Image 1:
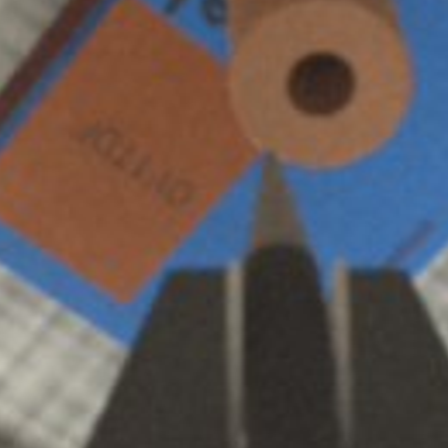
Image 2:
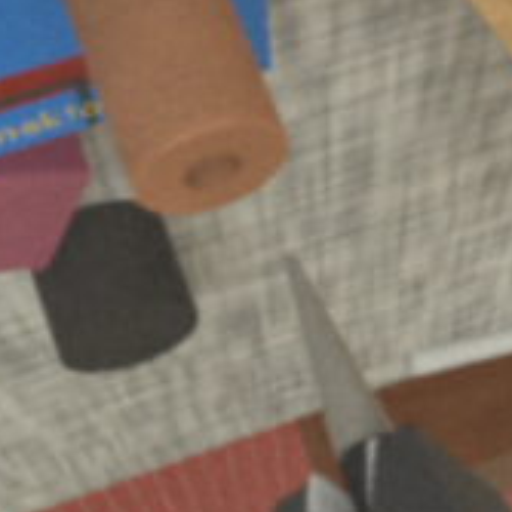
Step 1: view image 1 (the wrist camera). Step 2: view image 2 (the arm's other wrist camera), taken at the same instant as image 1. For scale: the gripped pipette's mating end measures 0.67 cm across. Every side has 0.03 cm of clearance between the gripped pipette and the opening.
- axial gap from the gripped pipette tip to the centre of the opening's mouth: 15 mm

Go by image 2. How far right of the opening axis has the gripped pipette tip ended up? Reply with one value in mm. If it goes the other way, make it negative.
+4

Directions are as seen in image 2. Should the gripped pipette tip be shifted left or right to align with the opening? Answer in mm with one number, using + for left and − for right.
+4
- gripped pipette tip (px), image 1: (269,156)
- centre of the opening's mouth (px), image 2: (213,172)
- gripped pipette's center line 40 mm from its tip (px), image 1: (288,392)

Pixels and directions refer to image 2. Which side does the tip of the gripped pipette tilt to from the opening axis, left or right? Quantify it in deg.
0°

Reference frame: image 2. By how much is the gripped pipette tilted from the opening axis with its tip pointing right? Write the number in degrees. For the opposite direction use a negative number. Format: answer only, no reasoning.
0

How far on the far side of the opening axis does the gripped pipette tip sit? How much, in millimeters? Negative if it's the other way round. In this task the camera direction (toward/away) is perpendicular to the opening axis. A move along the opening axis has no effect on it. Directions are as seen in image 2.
-4
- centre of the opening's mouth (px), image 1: (321,84)
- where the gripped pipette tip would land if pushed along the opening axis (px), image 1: (264,94)
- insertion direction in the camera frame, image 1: [0.00, -0.57, 0.82]

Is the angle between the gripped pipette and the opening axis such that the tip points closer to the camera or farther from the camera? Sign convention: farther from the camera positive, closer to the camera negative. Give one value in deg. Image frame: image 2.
0

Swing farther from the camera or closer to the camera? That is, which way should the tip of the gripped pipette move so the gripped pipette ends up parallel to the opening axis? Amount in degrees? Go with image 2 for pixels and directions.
0°
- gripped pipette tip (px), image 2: (289,255)
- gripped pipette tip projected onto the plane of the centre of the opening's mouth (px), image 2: (243,142)
